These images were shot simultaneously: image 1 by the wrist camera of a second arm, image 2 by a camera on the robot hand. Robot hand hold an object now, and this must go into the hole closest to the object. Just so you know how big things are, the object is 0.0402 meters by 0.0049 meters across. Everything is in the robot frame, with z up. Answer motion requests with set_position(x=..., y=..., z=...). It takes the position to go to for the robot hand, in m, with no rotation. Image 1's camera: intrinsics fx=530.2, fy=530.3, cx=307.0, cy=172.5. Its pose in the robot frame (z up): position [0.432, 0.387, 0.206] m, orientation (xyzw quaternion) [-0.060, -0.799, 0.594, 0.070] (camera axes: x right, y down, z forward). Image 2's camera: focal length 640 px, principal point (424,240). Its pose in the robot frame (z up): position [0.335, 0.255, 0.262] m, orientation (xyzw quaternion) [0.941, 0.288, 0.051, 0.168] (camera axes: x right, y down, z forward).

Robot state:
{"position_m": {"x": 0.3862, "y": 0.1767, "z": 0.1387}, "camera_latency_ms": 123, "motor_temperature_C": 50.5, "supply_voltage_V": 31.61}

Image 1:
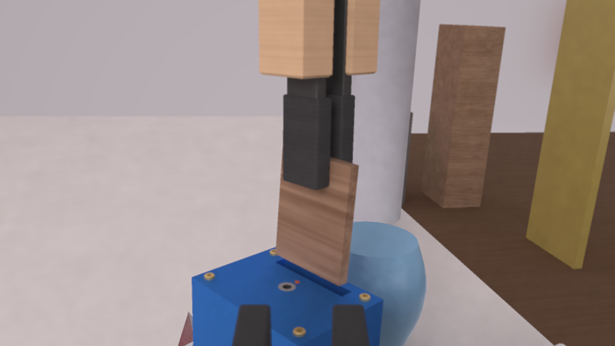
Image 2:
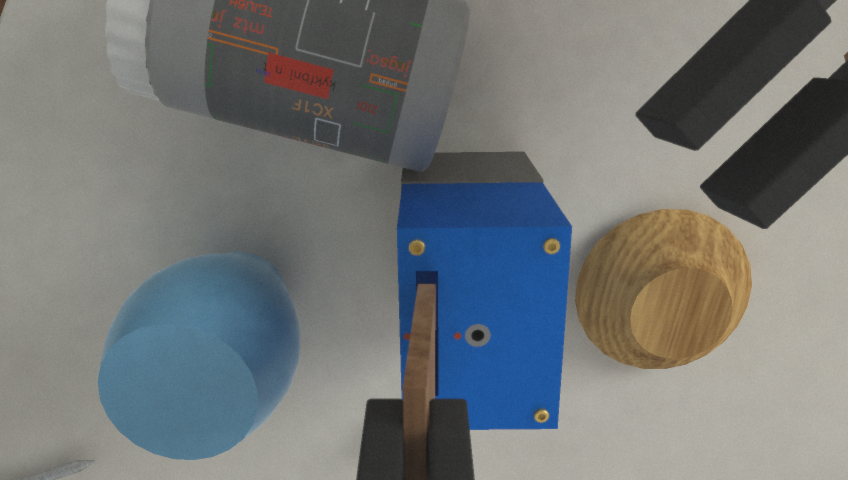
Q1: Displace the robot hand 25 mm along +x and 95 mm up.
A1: set_position(x=0.4112, y=0.1767, z=0.2337)
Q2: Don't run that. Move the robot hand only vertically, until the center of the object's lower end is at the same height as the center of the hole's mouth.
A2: set_position(x=0.3862, y=0.1767, z=0.1355)
